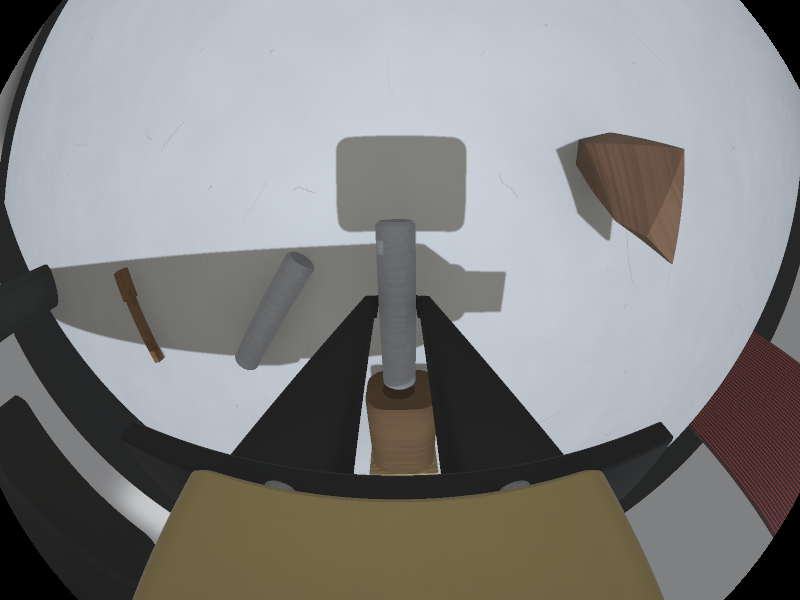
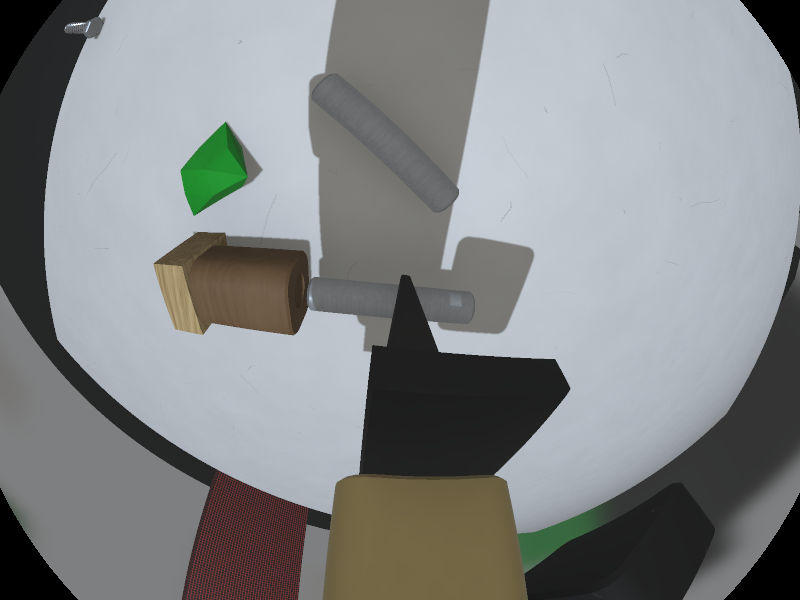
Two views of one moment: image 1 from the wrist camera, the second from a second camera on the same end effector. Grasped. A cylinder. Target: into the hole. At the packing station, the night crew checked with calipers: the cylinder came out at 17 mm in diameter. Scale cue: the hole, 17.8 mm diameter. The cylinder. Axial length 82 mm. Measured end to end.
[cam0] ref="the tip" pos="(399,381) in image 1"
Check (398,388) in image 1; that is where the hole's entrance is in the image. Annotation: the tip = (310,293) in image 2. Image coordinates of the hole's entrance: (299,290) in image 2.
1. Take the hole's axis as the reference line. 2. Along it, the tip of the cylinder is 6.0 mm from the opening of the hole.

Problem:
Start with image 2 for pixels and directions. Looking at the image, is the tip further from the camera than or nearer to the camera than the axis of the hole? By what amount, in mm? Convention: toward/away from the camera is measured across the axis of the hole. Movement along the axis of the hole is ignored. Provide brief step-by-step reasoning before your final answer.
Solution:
Image 2: tip at (310,293), hole at (299,290)
Image 1: tip at (399,381), hole at (398,388)
Let g be the gap along the axis, d the offset away from image 2's camera, and s the offset downward in image 2
s ≈ 0.8 mm
In image 2 it looks 5.7 mm out along the axis: 0.96 g + 0.28 d = 5.7
In image 1 it looks 0.5 mm across the axis (right is positive): 0.56 d + 0.83 s = 0.5
Solving: g = 6.0 mm, d = -0.3 mm
So: Nearer, 0.3 mm
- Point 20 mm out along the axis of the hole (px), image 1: (397,359)
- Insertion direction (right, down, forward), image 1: [0.02, 0.94, 0.34]
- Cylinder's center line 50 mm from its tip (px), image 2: (408,302)
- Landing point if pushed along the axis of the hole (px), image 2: (299,292)
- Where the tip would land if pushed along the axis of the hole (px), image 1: (399,389)
